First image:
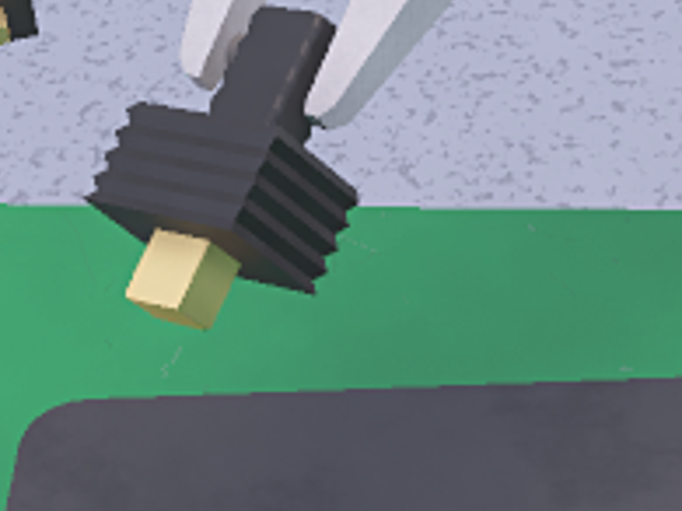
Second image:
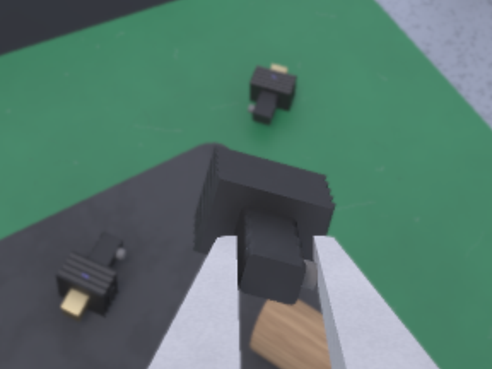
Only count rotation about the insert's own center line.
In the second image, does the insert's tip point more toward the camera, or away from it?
away
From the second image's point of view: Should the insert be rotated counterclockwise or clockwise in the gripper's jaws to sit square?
counterclockwise
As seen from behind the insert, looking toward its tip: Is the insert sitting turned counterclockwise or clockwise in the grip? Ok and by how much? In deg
clockwise, 16°
